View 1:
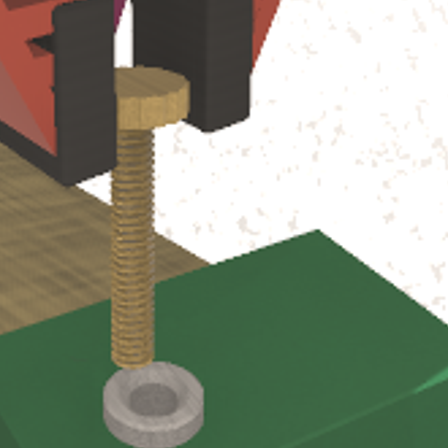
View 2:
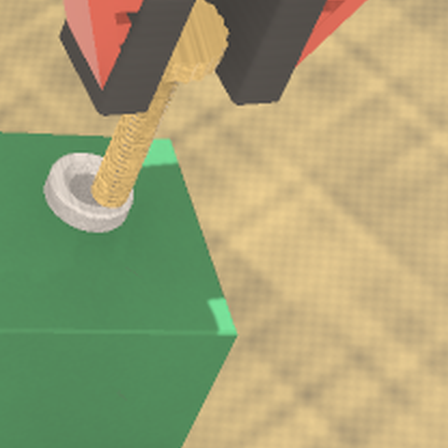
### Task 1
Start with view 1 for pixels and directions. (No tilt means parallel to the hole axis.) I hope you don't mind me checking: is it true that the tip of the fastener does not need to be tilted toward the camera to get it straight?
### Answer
Yes
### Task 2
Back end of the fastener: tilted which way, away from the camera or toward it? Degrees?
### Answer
Away from the camera, 7°
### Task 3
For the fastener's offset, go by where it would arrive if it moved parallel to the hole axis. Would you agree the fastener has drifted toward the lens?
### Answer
No
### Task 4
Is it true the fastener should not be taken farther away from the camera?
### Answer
Yes
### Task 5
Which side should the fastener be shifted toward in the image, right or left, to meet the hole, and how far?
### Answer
Right, 2.3 mm
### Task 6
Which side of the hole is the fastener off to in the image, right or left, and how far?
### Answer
Left, 2.3 mm
